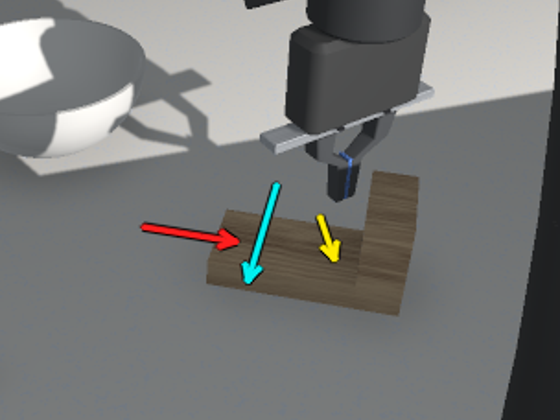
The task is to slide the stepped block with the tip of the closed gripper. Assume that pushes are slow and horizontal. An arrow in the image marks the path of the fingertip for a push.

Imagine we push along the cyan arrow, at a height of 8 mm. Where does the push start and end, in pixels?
From [276, 185] to [248, 280]

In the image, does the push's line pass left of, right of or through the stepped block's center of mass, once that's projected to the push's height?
Left of it

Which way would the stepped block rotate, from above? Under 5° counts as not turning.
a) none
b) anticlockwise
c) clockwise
b
